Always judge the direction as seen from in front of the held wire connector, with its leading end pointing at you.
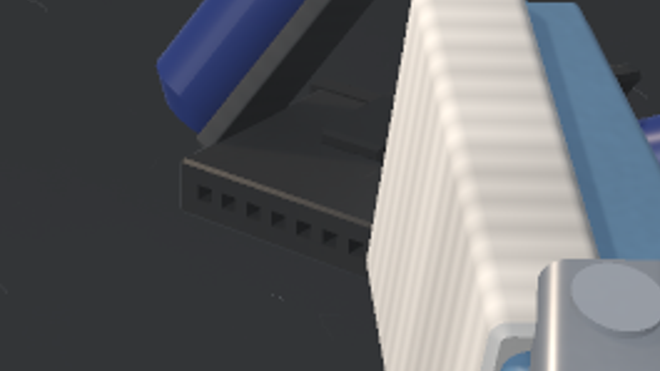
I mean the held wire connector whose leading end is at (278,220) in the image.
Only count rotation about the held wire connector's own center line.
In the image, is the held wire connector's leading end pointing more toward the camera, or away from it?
toward
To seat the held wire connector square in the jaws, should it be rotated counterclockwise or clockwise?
clockwise
